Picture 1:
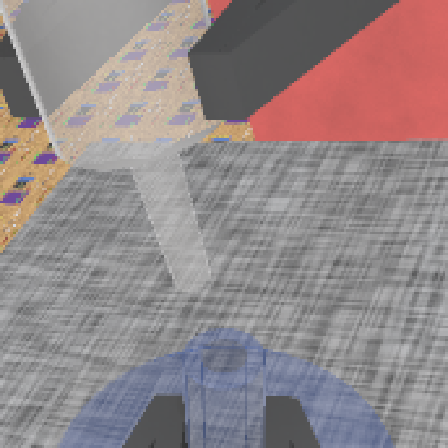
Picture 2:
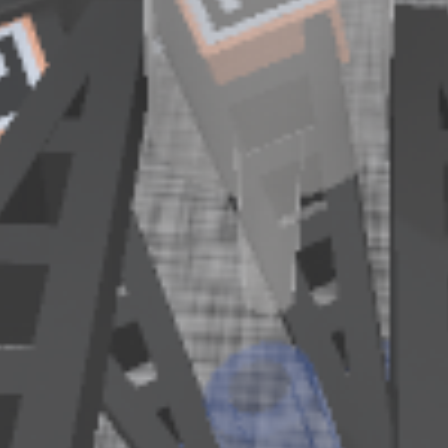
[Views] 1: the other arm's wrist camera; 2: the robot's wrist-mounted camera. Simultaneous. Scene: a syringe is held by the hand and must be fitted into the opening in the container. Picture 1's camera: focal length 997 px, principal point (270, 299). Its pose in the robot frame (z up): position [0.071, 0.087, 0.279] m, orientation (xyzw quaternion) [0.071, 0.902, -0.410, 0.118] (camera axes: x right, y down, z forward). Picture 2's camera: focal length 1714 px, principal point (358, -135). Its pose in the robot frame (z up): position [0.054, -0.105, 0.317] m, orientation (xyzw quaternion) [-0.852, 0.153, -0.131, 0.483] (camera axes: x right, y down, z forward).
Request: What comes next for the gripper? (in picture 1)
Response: Swing the syringe's back end 12° to the right and 6° toward the viewer, pivoting on its tip. Shift the syringe 3.4 mm to the right and 1.5 mm toward the viewer. Then slide it straight in.
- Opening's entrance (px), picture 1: (223, 355)
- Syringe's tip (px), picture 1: (192, 279)
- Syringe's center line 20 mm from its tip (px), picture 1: (145, 131)
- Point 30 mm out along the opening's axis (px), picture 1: (219, 156)
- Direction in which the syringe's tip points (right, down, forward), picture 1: [0.20, 0.77, 0.61]
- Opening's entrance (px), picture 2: (259, 386)
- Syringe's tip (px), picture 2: (268, 295)
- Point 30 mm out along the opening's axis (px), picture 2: (171, 150)
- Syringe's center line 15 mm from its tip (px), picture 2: (268, 170)
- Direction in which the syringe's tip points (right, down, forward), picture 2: [-0.03, 0.83, 0.56]
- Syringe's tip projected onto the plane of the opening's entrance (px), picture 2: (298, 380)
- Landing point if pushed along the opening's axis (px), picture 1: (196, 347)
